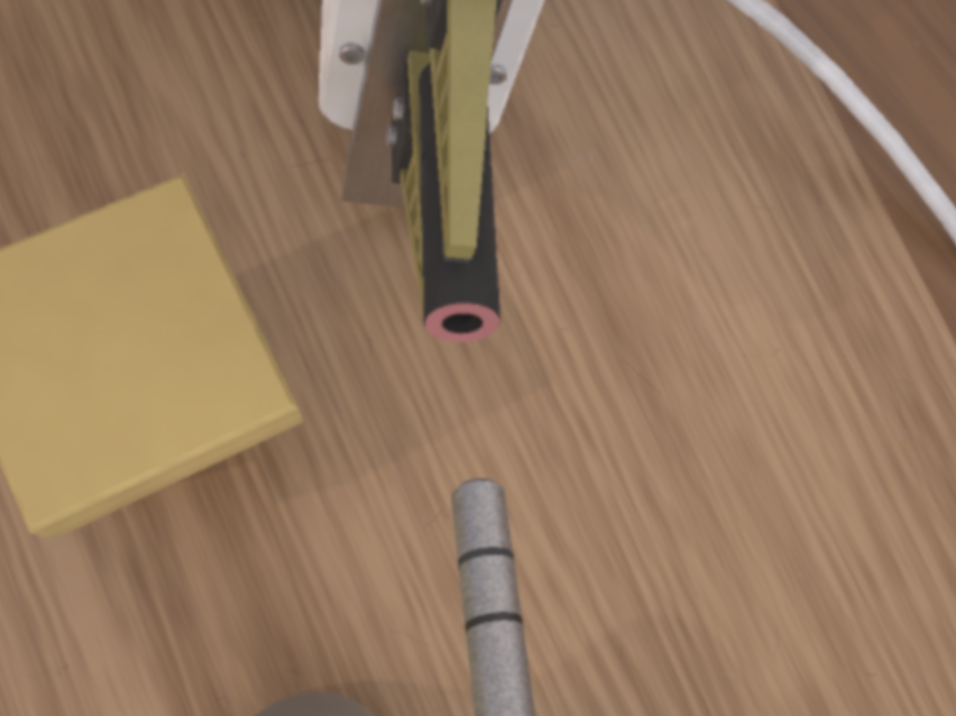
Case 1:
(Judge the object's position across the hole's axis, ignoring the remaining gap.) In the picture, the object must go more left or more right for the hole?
More left
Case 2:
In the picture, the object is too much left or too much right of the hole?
Too much right
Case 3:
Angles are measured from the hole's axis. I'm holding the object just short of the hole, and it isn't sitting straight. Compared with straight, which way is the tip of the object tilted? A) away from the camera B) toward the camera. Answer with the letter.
A
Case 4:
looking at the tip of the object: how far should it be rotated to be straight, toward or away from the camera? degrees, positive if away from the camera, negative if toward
-4°
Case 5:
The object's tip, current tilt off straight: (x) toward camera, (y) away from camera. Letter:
y
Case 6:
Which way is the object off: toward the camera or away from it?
Toward the camera, 29.5 mm.
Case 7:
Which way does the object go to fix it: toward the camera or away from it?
Away from the camera, 29.5 mm.
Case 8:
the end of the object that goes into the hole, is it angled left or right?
left
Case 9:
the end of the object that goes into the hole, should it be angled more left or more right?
right
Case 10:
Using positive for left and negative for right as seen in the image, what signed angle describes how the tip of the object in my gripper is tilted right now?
4°
